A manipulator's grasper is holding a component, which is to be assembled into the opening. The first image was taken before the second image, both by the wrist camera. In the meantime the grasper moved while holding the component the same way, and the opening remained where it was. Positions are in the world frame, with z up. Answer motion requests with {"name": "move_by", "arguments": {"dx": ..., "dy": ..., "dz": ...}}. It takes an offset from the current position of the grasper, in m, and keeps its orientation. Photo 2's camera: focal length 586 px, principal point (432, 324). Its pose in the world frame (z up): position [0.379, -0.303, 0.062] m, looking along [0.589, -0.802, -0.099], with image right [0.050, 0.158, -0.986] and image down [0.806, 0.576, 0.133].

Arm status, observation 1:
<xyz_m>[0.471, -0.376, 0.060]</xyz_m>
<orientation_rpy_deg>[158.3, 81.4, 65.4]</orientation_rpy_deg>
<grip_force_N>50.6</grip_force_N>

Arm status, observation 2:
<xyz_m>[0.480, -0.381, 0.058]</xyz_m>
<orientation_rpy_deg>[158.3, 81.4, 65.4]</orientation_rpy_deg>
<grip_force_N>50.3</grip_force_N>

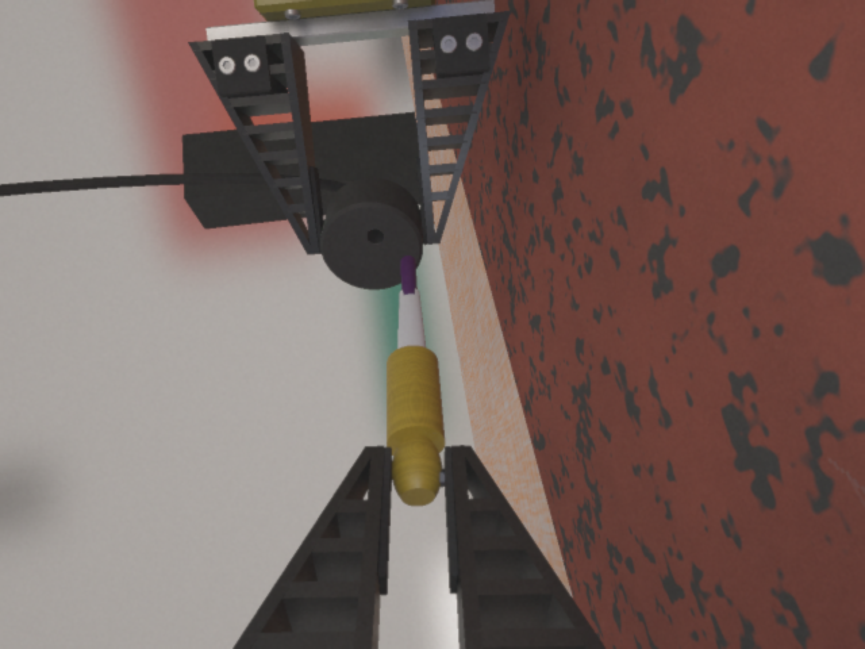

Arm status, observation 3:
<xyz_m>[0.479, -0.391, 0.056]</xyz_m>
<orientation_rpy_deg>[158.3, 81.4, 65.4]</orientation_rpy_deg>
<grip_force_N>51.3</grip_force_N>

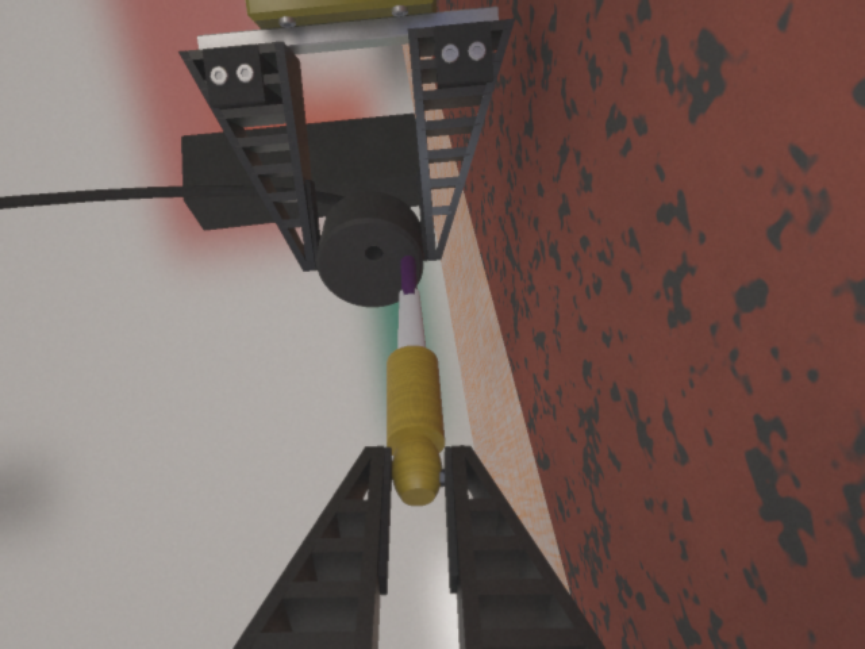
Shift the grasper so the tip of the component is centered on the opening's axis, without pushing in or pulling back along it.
{"name": "move_by", "arguments": {"dx": -0.003, "dy": -0.001, "dz": 0.011}}
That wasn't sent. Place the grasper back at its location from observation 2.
{"name": "move_by", "arguments": {"dx": 0.001, "dy": 0.010, "dz": 0.002}}
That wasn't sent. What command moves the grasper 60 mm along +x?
{"name": "move_by", "arguments": {"dx": 0.060, "dy": 0.000, "dz": 0.000}}
